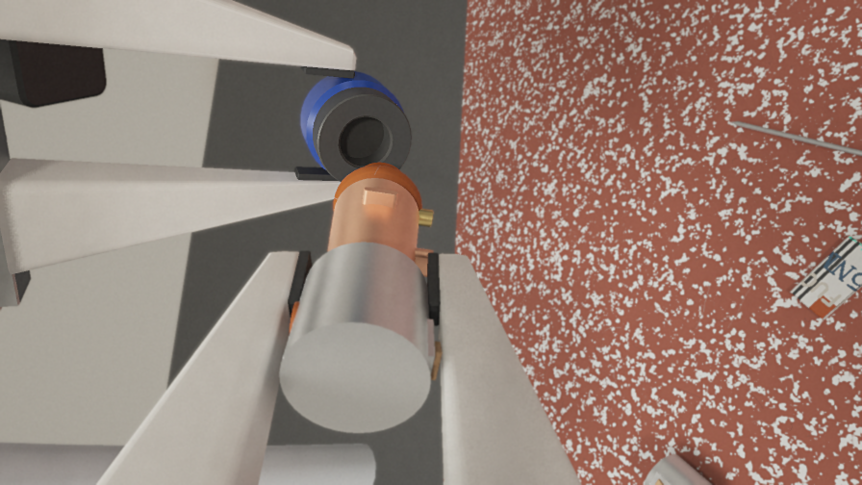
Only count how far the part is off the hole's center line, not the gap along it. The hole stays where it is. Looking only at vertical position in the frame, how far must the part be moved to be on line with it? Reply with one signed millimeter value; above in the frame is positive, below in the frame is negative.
+6.1 mm
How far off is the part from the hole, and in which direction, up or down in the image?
6.1 mm down
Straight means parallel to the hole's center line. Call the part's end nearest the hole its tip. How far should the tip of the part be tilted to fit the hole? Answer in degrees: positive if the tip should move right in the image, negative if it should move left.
-18°
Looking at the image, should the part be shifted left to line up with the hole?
No
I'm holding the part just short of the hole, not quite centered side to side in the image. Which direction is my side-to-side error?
Leftward.
